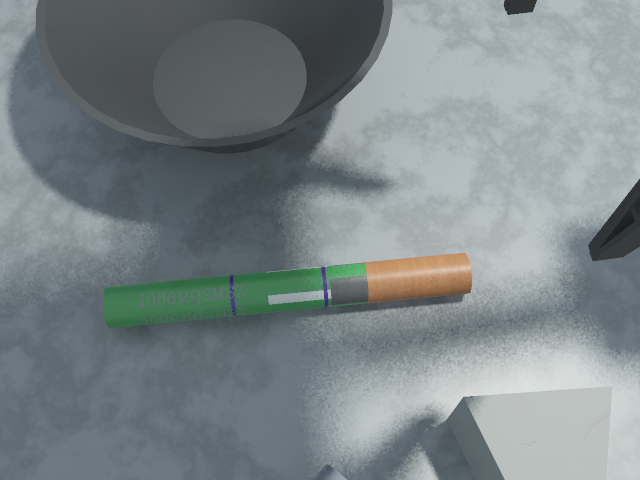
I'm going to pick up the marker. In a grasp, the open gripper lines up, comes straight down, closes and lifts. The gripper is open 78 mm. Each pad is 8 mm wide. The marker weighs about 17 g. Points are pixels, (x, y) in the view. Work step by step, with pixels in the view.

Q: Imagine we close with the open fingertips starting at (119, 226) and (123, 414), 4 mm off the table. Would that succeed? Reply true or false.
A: Way in: clear.
The fingers overlap it by 12 mm from their tips.
Width at the pads: 15 mm
Once gripped, the pads press on it head-on.
Weight: about 17 g
Center of mass: (290, 290), 68 mm horizontally from the middle of where it's gripped
The pads can hold that.
Answer: true
